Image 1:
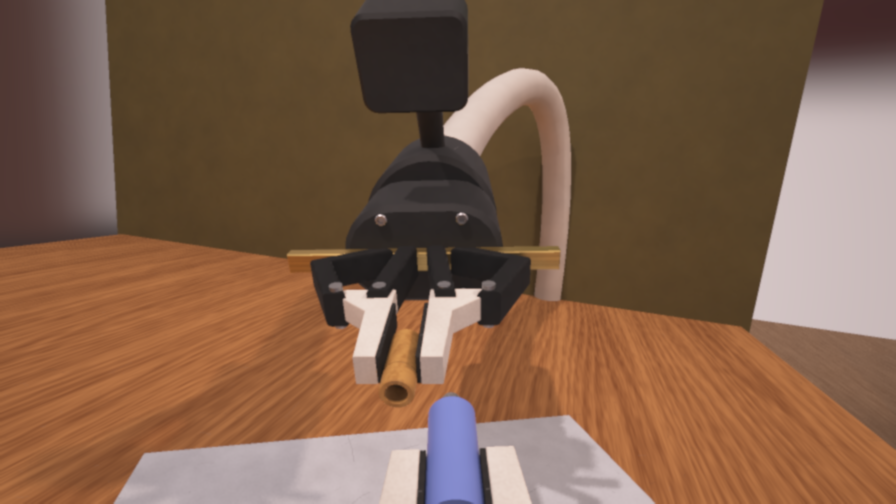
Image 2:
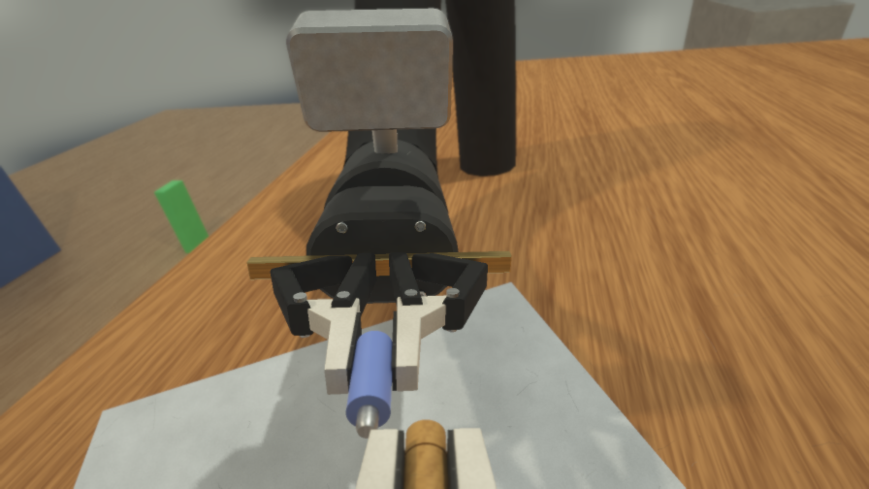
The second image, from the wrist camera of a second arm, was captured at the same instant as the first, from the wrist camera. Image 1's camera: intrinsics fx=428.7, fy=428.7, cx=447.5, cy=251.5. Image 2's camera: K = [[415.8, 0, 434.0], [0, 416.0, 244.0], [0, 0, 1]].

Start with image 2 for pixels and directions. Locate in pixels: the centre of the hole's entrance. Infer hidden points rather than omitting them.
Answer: [425, 433]
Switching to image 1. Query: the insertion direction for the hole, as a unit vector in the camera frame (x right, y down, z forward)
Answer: [0.03, -0.39, 0.92]
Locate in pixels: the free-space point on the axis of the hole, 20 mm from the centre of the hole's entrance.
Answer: [382, 458]
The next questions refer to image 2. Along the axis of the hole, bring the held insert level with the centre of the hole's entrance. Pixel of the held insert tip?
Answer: [365, 436]
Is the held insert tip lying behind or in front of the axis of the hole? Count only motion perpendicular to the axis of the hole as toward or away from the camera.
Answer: behind
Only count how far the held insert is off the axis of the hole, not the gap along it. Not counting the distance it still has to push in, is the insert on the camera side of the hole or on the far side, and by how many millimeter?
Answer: On the far side, 2 mm.
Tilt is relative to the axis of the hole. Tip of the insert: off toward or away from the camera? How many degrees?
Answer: Away, 2.0°
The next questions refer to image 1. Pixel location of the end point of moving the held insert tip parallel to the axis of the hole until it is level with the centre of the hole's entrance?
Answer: [451, 395]
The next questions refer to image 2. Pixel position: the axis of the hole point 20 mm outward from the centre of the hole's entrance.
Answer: [425, 378]
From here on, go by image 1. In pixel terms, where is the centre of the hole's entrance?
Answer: [396, 394]
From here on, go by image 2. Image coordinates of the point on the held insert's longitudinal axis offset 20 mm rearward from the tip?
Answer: [371, 375]
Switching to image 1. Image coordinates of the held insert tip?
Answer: [451, 399]
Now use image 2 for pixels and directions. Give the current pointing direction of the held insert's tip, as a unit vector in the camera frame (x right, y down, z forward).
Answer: [0.07, 0.39, -0.92]
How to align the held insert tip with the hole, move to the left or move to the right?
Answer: right
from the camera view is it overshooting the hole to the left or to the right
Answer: to the left
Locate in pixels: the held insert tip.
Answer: [366, 431]
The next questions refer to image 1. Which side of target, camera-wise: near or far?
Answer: Near.
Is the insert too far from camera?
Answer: No
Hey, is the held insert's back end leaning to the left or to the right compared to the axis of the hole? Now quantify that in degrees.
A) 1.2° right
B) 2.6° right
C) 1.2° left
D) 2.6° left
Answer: B
